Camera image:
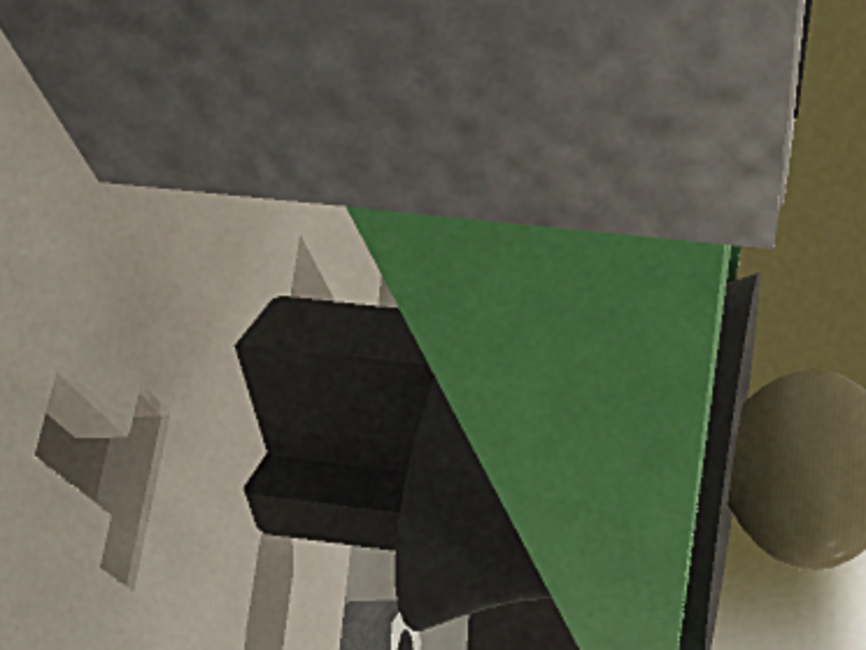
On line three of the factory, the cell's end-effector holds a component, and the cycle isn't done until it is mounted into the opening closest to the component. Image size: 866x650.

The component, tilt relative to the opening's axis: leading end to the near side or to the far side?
Far side
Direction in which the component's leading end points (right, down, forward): [-0.99, -0.12, 0.09]
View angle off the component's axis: 64°
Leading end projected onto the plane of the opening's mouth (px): (113, 402)
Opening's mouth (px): (104, 457)
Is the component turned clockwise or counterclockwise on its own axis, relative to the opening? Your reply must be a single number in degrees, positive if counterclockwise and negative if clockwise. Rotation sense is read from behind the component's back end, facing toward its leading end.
-23
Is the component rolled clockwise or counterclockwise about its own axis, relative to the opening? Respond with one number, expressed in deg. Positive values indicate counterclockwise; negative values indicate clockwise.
-23
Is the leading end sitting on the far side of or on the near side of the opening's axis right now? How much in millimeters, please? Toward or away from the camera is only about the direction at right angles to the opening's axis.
Far side, 2.4 mm
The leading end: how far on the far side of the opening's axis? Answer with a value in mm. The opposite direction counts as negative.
2.4
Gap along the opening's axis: 17.5 mm
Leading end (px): (274, 397)
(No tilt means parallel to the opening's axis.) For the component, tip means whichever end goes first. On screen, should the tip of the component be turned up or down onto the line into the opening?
down
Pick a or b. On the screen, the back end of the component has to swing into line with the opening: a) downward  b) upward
b
